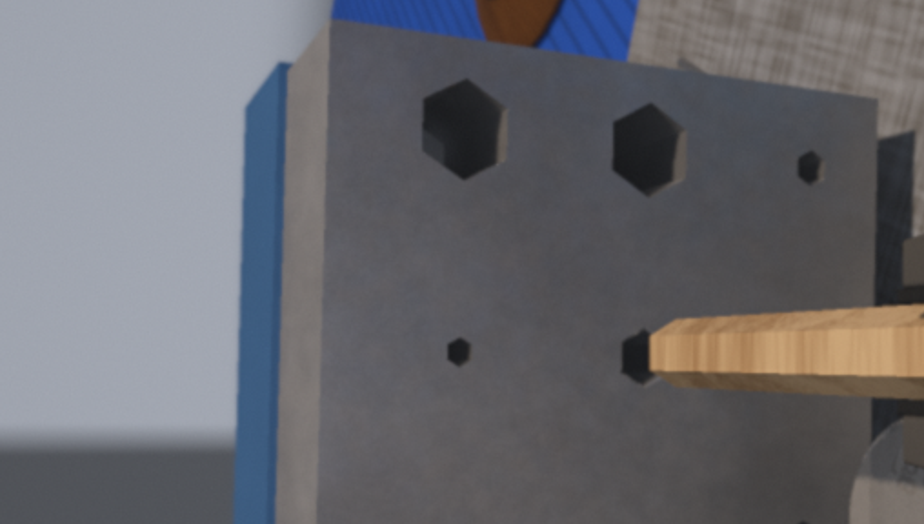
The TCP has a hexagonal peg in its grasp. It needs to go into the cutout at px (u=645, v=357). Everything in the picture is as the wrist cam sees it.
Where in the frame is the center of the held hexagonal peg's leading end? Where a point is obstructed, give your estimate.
(674, 353)
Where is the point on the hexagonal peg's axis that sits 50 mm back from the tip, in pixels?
(894, 352)
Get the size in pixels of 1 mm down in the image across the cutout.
5.3
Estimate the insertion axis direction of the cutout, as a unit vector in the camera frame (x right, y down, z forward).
[-0.40, 0.00, 0.92]
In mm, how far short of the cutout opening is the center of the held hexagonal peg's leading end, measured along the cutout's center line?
39.7 mm
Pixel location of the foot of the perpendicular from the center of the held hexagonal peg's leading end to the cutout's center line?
(763, 358)
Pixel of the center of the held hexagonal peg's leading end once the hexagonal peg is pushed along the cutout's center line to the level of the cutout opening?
(567, 353)
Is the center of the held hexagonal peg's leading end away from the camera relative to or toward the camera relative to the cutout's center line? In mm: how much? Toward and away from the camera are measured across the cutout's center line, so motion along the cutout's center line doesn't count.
toward, 16.0 mm
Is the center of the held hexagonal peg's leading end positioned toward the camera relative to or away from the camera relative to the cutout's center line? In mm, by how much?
toward, 16.0 mm
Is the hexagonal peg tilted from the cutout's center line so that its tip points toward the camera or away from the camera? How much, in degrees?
0 degrees
